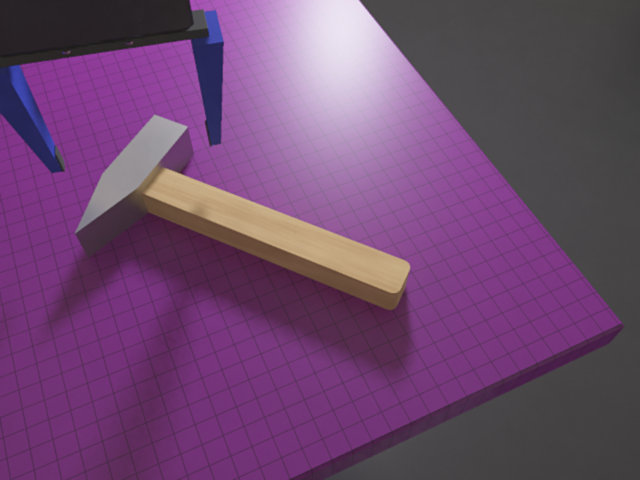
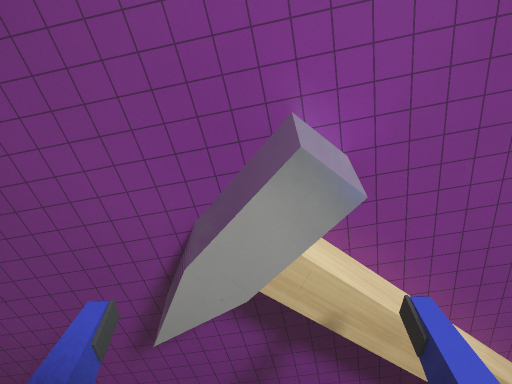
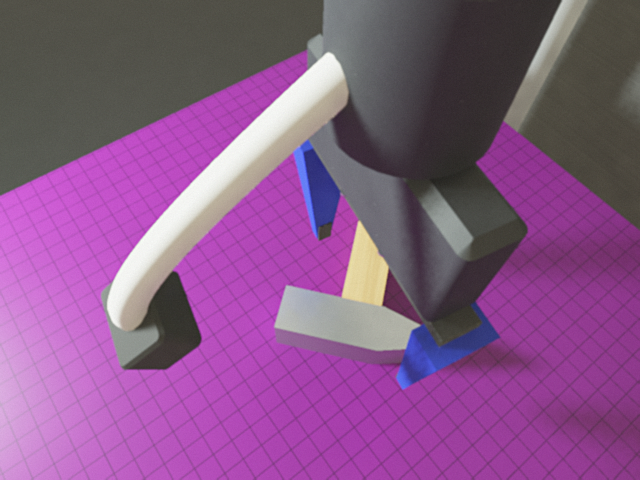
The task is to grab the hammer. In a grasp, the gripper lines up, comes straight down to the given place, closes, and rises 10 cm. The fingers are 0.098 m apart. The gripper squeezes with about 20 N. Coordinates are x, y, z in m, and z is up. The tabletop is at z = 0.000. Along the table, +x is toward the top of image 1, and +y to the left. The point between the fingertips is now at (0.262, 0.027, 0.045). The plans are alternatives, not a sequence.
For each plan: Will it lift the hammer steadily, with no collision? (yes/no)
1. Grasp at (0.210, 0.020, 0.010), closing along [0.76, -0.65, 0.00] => no
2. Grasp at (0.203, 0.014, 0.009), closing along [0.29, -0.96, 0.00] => no
